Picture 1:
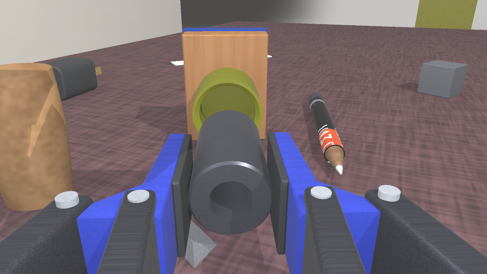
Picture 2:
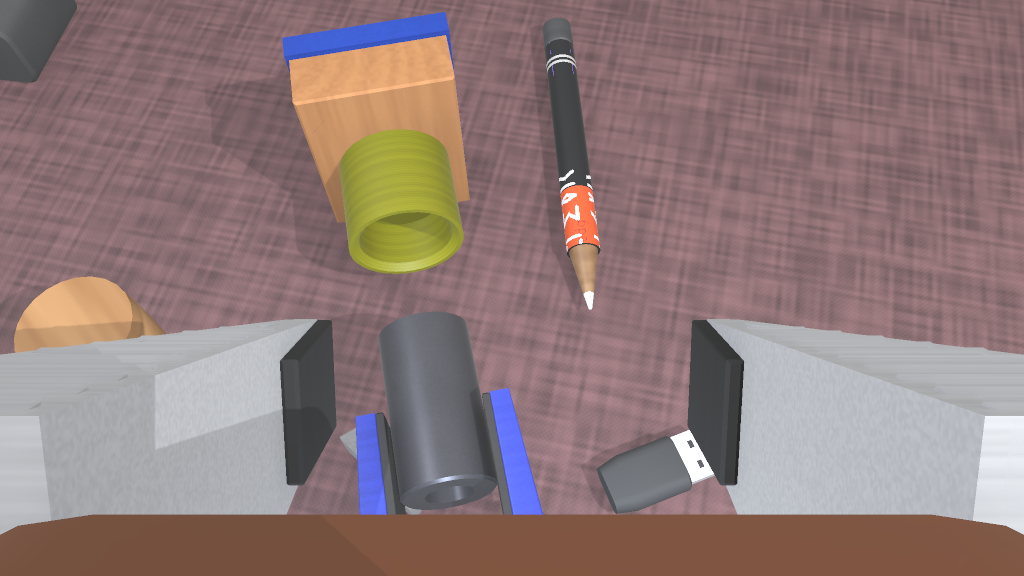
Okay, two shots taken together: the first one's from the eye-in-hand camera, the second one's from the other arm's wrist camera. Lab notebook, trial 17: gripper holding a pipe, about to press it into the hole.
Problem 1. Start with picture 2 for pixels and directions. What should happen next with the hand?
It's lined up and straight, so push it straight in.
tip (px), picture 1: (229, 139)
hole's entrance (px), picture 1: (227, 114)
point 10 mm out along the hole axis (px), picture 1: (227, 121)
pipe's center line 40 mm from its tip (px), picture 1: (230, 189)
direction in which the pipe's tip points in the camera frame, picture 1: [-0.05, -0.38, 0.92]
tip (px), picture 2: (423, 333)
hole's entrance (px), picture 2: (406, 243)
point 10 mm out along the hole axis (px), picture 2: (411, 272)
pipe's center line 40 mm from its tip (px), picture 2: (445, 470)
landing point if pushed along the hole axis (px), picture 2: (408, 243)
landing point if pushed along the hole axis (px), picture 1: (228, 115)
